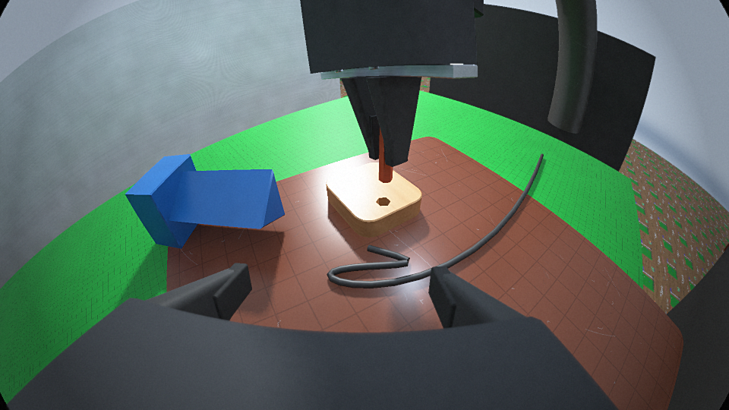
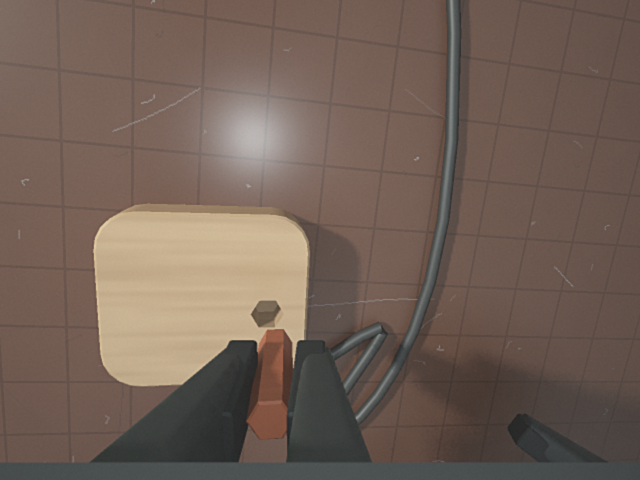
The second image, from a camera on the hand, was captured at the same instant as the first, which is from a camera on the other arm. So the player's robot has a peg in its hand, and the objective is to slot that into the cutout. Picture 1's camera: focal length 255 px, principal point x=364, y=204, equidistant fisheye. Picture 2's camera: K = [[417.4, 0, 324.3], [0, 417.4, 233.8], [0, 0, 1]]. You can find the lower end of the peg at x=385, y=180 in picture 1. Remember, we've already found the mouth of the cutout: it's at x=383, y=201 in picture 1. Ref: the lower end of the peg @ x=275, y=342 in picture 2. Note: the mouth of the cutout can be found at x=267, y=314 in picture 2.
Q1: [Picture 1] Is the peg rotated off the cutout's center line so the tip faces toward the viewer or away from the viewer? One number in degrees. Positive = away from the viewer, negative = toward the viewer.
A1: -6
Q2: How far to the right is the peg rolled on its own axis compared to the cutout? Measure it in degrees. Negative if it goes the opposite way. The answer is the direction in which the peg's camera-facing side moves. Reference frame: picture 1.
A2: 3
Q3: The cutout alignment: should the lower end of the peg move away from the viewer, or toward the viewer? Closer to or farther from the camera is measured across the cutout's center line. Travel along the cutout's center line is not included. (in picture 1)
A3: away
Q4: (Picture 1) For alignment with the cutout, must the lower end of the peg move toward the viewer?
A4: no
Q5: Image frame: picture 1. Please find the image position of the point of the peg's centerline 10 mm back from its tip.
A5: x=385, y=167
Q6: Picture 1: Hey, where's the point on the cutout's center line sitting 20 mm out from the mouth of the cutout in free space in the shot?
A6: x=383, y=178
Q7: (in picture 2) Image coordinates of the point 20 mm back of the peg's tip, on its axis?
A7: x=273, y=375
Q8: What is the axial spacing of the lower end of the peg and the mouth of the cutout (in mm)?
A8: 20
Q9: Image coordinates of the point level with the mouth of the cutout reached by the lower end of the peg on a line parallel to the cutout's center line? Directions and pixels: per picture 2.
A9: x=272, y=314
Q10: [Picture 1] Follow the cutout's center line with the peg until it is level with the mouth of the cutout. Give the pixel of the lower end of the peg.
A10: x=384, y=202
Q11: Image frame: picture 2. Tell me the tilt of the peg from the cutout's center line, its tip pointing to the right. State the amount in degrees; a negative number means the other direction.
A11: 4
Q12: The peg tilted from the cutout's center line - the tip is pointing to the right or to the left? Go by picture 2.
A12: right
